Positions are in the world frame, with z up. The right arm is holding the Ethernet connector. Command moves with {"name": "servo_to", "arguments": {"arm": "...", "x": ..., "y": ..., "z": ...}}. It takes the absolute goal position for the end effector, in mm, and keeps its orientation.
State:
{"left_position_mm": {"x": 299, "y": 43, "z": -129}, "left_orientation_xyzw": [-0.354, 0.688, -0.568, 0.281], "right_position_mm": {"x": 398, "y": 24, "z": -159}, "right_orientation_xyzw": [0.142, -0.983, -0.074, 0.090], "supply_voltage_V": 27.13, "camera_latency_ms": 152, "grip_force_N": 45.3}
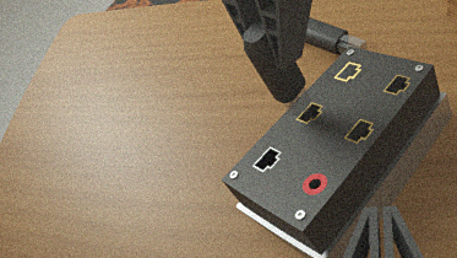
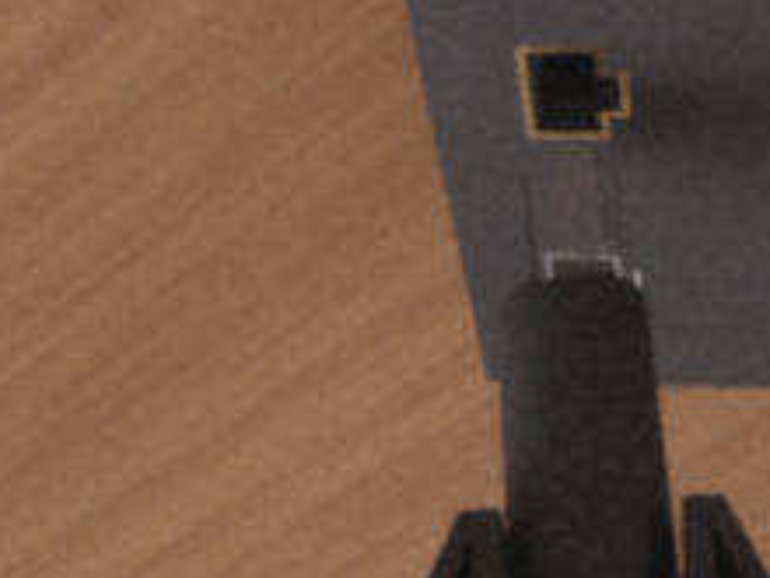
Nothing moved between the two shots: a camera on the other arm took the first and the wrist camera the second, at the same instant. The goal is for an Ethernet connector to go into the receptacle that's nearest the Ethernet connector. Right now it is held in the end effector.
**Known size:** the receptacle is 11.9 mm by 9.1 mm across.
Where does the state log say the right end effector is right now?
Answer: {"x": 398, "y": 24, "z": -159}

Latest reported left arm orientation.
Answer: [-0.354, 0.688, -0.568, 0.281]

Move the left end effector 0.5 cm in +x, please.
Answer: {"name": "servo_to", "arguments": {"arm": "left", "x": 304, "y": 43, "z": -129}}
